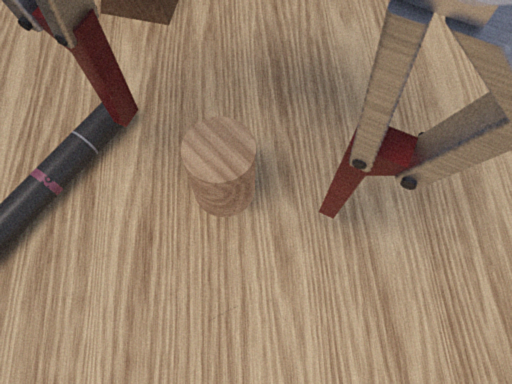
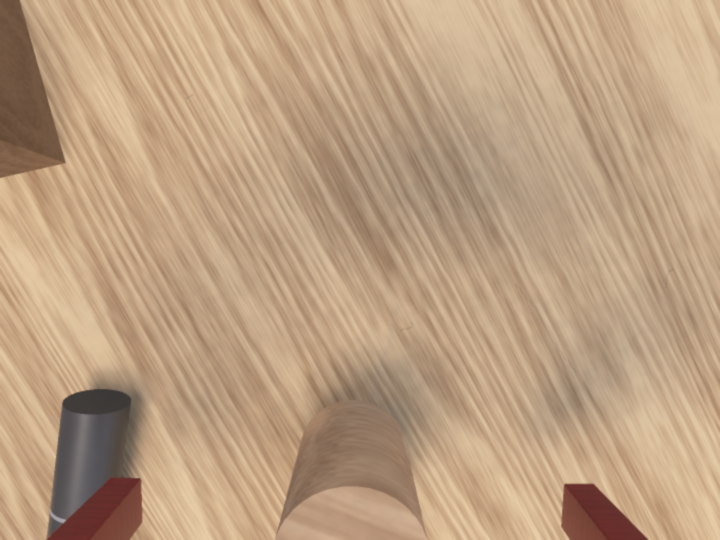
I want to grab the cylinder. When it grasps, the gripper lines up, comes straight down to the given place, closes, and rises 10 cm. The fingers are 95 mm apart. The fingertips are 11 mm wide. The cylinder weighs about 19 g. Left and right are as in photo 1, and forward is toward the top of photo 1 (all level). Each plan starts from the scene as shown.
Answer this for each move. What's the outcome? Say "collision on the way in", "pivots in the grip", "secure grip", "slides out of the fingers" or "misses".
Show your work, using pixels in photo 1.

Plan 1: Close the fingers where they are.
Open fingertips: (132, 118) and (322, 201)
Their height above the table: 29 mm
Way in: clear.
The fingers overlap it by 14 mm from their tips.
Width at the pads: 30 mm
Once gripped, the pads press on it head-on.
Weight: about 19 g
Center of mass: (221, 170), 3 mm horizontally from the middle of where it's gripped
The pads can hold that.
Answer: secure grip

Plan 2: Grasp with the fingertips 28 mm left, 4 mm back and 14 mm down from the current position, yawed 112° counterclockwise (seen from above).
Open fingertips: (151, 280) and (179, 96)
Their height above the table: 14 mm
Way in: clear.
Between the pads: nothing. They close 5 mm to the side of it.
Answer: misses

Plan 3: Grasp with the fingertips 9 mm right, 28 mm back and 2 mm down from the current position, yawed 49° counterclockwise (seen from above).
Open fingertips: (135, 262) and (342, 179)
Their height above the table: 27 mm
Way in: clear.
Between the pads: nothing. They close 6 mm to the side of it.
Answer: misses

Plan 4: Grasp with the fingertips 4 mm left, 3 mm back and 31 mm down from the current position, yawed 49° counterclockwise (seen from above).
Open fingertips: (130, 225) and (303, 158)
Their height above the table: -2 mm
Way in: a finger hits the table at (299, 149).
Answer: collision on the way in
